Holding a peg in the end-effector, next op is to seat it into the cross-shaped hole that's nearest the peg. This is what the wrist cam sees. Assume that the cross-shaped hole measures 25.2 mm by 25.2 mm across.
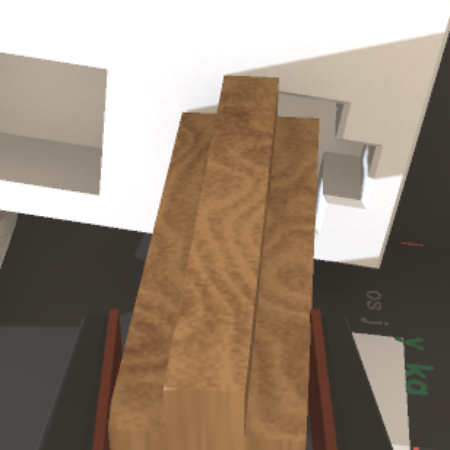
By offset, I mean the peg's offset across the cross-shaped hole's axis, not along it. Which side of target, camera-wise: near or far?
Near.
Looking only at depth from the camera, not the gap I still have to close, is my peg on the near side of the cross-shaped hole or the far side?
It's on the near side.
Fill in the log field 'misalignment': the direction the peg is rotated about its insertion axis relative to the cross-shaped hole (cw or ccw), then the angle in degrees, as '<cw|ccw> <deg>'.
ccw 7
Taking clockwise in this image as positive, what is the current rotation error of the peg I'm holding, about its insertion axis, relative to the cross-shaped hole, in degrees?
-7°
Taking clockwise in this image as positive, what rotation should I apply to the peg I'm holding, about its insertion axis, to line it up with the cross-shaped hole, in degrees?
+7°
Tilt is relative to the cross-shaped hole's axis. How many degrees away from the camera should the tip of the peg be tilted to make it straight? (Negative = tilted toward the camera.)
-2°
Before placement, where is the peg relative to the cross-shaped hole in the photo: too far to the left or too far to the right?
It's too far to the left.
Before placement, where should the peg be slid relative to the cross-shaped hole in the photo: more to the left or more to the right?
It should be slid more to the right.
